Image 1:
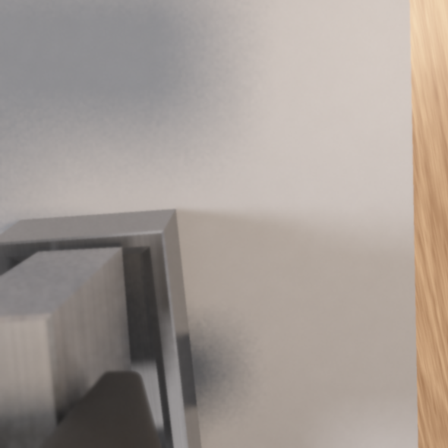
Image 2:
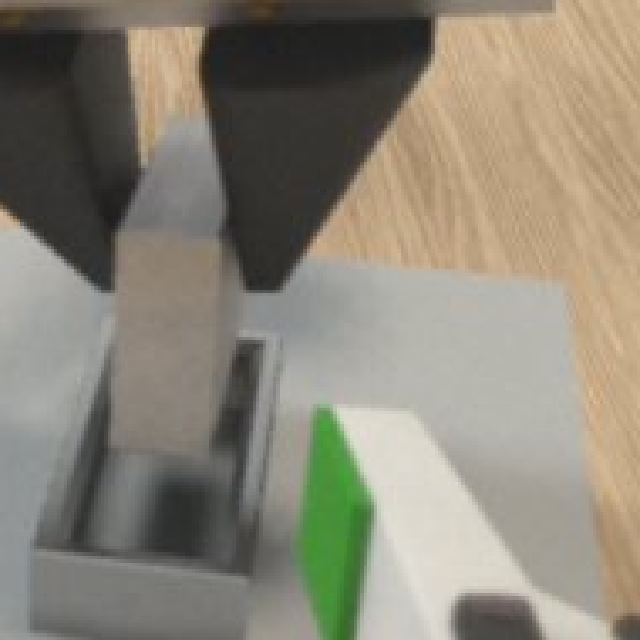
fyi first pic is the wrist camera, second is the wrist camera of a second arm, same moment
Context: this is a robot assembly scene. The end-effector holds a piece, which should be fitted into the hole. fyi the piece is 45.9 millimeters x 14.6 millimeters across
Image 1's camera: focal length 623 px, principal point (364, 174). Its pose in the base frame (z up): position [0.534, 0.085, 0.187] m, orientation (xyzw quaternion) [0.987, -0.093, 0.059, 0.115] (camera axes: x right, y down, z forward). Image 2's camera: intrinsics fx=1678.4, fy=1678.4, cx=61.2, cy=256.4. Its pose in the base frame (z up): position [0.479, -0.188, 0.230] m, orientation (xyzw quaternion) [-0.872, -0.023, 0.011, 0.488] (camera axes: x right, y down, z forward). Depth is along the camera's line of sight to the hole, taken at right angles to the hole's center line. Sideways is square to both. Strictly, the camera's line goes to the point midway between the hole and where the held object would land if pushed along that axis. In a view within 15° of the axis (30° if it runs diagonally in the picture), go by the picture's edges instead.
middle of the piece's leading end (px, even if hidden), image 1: (91, 366)
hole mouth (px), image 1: (98, 386)
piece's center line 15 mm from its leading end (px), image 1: (64, 405)
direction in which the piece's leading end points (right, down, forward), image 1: [-0.13, -0.13, 0.98]
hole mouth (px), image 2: (167, 432)
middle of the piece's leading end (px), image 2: (181, 380)
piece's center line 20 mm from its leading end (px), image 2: (187, 268)
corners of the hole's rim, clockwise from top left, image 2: (124, 331), (253, 345), (219, 553), (67, 533)
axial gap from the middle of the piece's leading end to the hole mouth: 5.1 mm
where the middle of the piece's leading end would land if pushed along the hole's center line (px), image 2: (179, 406)
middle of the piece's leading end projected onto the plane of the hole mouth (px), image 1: (98, 353)
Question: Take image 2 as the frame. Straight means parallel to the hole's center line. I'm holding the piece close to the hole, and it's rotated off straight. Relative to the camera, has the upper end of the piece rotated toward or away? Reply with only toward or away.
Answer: away
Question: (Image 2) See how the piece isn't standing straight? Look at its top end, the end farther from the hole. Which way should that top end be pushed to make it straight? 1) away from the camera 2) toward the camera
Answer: 2
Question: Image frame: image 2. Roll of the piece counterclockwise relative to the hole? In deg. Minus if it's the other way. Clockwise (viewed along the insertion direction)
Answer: -1
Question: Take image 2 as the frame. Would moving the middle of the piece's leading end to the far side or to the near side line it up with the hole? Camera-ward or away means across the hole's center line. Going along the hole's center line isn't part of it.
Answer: near side
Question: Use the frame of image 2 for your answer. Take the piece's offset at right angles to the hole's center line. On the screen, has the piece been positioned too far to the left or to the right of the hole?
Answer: It has been positioned too far to the right.
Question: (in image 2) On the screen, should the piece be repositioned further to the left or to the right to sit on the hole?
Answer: It should be repositioned further to the left.
